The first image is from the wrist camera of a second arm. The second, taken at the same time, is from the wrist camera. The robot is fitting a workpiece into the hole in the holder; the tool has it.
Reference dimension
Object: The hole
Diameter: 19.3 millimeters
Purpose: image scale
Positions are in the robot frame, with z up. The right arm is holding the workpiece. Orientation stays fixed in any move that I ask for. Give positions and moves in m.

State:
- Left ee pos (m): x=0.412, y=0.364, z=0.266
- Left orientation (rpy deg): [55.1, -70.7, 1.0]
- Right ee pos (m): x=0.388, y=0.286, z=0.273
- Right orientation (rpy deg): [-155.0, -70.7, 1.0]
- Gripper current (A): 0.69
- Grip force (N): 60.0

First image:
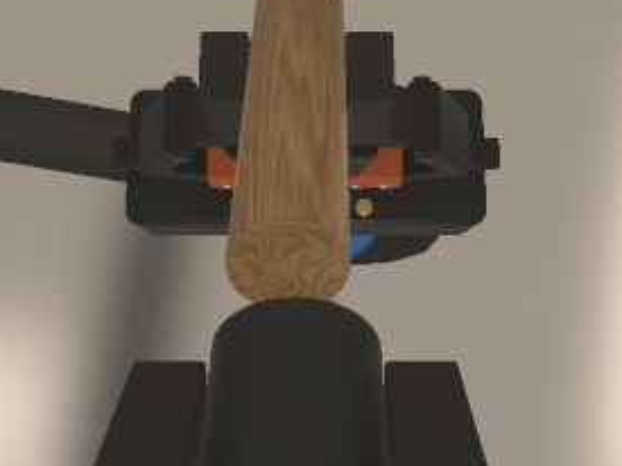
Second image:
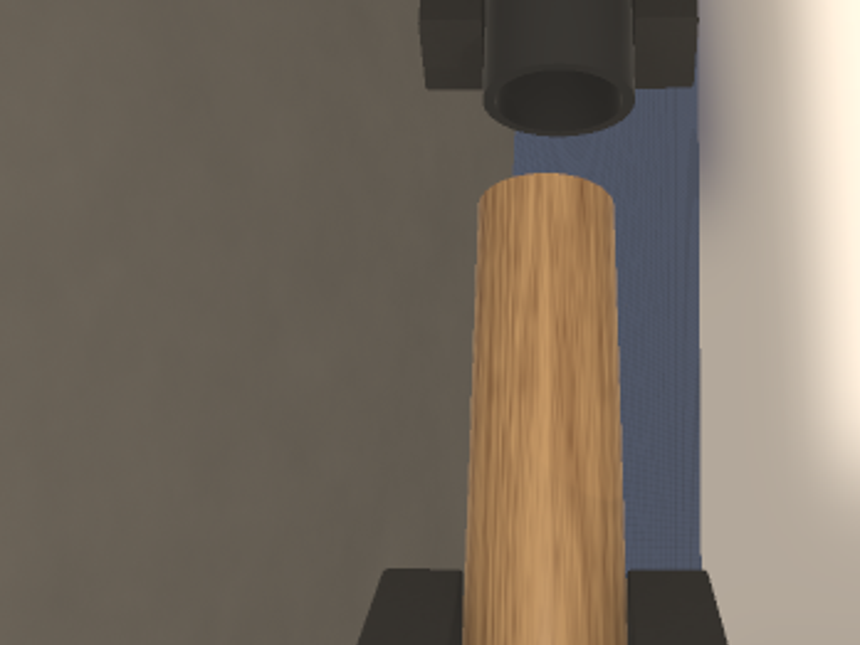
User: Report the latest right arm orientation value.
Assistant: [-155.0, -70.7, 1.0]
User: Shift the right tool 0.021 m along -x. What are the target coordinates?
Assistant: x=0.367, y=0.286, z=0.273
